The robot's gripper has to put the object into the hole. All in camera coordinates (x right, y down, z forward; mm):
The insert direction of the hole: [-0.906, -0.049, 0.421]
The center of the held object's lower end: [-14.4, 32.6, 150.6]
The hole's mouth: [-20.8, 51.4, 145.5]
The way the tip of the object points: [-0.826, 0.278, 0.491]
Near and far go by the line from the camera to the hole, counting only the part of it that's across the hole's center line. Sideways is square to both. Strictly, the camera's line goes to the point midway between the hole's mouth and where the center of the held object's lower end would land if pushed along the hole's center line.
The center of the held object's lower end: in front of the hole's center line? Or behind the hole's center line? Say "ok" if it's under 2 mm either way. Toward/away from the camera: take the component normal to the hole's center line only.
ok

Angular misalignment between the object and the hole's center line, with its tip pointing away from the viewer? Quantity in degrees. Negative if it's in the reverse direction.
12.1

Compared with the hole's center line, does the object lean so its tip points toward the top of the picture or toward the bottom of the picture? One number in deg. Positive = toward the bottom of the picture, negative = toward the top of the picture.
15.8

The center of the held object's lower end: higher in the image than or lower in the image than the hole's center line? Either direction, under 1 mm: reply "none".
higher
